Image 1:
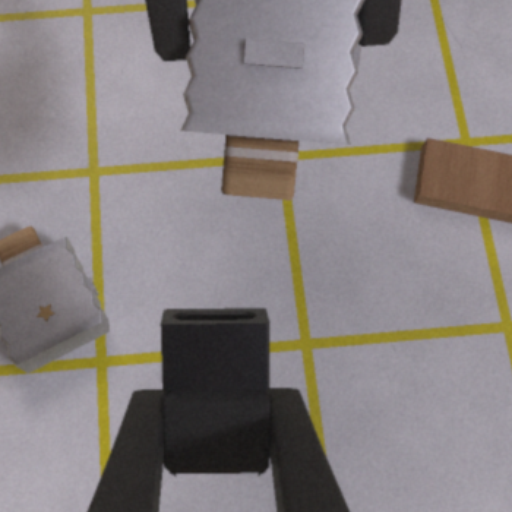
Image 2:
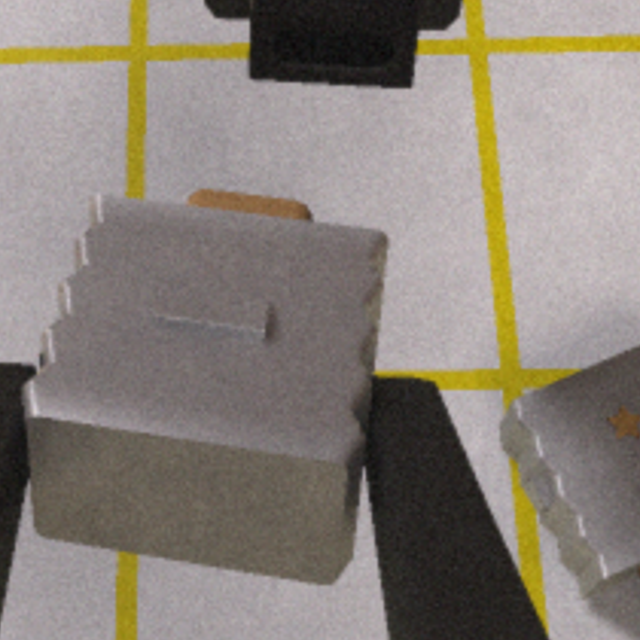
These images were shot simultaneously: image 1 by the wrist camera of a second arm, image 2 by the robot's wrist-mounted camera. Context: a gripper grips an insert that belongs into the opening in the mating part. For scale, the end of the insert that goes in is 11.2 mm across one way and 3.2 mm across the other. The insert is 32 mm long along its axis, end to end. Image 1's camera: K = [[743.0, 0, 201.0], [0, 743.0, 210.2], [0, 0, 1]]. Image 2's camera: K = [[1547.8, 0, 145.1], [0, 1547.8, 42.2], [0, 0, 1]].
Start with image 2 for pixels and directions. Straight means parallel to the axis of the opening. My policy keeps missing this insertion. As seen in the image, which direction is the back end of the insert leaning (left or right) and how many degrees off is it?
Left, 5.6 degrees

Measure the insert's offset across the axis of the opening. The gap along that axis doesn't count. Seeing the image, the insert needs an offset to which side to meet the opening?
The right

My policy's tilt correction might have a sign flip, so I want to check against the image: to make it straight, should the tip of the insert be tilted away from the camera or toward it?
The tip should be tilted away from the camera.

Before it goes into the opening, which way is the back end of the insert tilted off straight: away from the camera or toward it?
The back end is tilted 2.6° away from the camera.

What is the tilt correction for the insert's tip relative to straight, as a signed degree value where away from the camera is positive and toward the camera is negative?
+2.6°

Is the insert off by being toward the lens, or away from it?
Away from the lens, 6 mm.

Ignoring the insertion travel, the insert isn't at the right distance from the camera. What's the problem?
It's too far from the camera.
